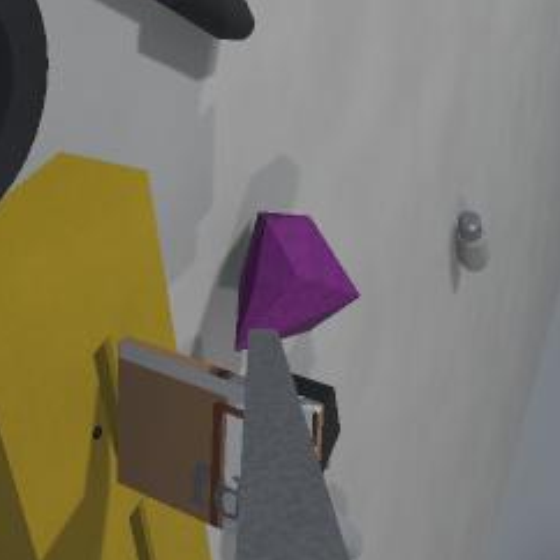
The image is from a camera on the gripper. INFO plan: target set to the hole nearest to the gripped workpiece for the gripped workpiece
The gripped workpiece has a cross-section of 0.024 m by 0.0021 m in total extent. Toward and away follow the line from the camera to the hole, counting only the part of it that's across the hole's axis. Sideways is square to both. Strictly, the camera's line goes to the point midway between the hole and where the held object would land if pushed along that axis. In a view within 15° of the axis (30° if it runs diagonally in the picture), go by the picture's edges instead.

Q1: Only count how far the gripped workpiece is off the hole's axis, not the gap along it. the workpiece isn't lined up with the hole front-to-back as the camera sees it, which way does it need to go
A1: back, away from the camera
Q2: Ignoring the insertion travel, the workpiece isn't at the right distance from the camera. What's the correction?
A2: Move it farther from the camera.
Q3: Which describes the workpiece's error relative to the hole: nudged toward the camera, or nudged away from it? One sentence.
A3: It's nudged toward the camera.
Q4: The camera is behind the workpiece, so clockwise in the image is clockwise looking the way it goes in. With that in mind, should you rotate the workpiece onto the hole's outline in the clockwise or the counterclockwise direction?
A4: Rotate it in the counterclockwise direction.
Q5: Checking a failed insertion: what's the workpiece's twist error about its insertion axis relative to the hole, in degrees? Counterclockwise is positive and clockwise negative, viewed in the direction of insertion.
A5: -15°
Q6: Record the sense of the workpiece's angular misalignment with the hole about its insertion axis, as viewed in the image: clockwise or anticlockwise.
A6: clockwise
